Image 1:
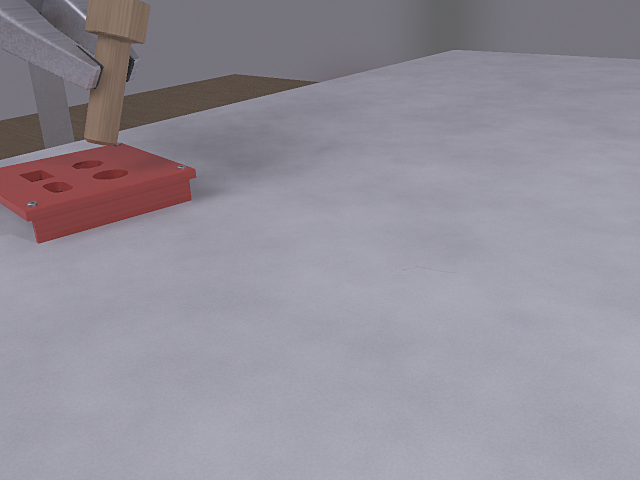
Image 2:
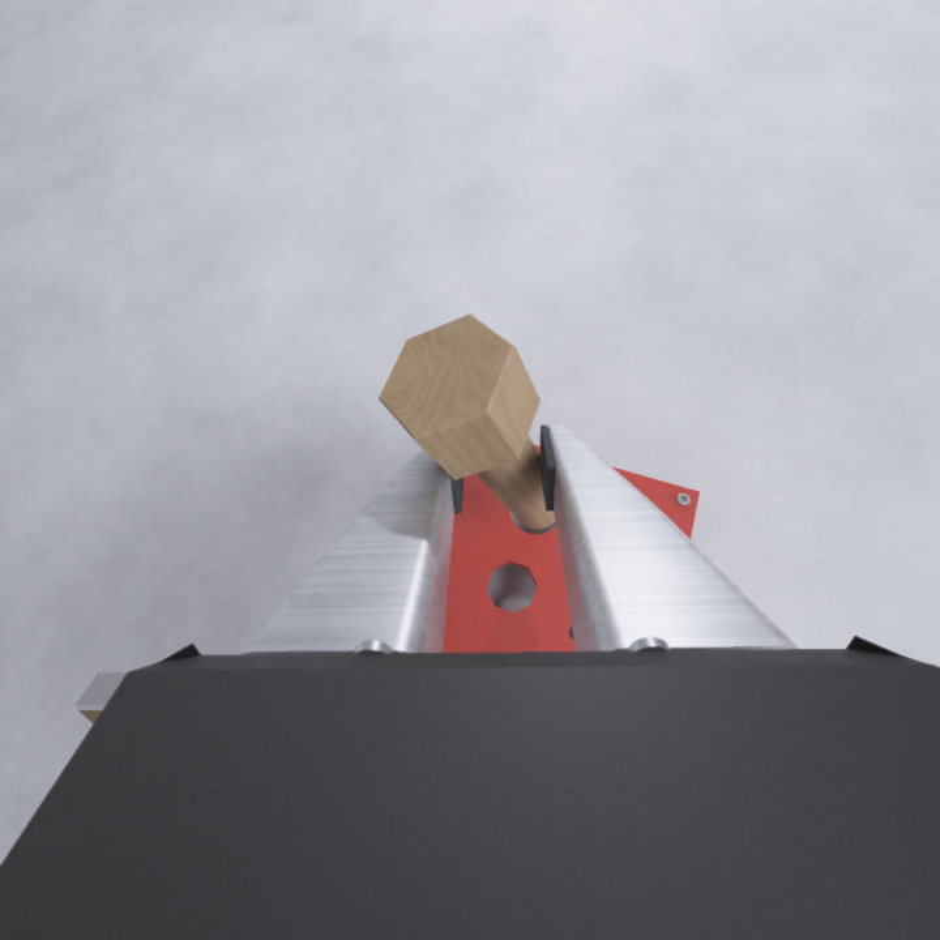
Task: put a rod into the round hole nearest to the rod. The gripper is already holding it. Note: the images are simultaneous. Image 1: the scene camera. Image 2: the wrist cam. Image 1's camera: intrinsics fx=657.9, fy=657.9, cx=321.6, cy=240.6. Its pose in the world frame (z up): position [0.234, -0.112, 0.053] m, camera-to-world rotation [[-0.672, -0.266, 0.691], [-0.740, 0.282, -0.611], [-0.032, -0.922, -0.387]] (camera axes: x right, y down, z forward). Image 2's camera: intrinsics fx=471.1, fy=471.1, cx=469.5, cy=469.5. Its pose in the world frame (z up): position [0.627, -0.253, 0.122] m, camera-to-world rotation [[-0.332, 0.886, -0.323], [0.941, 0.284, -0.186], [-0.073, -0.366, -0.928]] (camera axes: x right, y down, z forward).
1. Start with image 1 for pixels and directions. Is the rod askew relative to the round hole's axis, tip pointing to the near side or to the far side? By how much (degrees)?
near side, 9°
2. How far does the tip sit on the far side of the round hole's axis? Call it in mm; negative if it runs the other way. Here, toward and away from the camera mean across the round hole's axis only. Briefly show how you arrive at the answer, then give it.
Image 1: tip at (100, 143), round hole at (110, 174)
Image 2: tip at (539, 506), round hole at (535, 510)
Let g be the gap along the axis, d the offset away from image 1's camera, and s the offset to the right in image 1
s ≈ -2.8 mm
In image 1 it looks 17.1 mm out along the axis: 0.96 g + 0.27 d = 17.1
In image 2 it looks 1.5 mm out along the axis: 0.29 g - 0.84 d + 0.46 s = 1.5
Solving: g = 17.1 mm, d = 2.6 mm
=> 2.6
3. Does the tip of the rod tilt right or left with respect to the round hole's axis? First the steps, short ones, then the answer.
Tip at (100, 143)
50 mm back along its center line: (113, 51)
If it were straight, that would be at (84, 49)
The difference has a component of 28.4 px right
At about 1.99 px/mm, that's 28.4 / 1.99 = 14.3 mm
Its back end leans asin(14.3 / 50) = 17° that way, so its tip points left
=> left
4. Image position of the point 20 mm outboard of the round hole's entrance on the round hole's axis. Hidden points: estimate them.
(104, 139)
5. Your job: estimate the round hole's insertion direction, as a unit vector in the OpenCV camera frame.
[0.03, 0.92, 0.39]
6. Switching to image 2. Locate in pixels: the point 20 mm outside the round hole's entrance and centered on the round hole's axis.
(538, 493)
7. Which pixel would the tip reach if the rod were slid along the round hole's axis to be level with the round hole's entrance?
(536, 519)
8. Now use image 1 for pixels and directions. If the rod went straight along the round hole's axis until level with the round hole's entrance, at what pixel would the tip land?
(105, 173)
